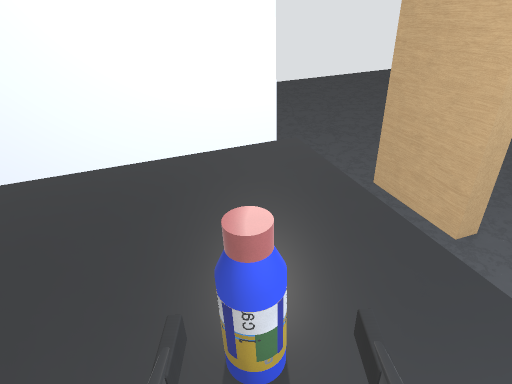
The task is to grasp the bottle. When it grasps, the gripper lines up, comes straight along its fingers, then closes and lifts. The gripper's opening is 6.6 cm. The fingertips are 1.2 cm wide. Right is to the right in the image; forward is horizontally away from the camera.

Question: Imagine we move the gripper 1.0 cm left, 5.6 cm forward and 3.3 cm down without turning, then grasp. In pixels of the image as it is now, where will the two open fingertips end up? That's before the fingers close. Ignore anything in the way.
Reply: (194, 284) and (306, 280)

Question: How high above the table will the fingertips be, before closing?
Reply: 7.4 cm

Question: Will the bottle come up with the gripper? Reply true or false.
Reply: true

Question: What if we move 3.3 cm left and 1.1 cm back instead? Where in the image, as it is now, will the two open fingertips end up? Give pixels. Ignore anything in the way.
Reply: (88, 354) and (270, 349)

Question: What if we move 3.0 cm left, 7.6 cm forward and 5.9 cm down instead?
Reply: (174, 290) and (271, 287)

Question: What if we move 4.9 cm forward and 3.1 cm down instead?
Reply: (209, 289) and (326, 285)

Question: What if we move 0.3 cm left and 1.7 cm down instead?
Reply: (183, 353) and (343, 349)
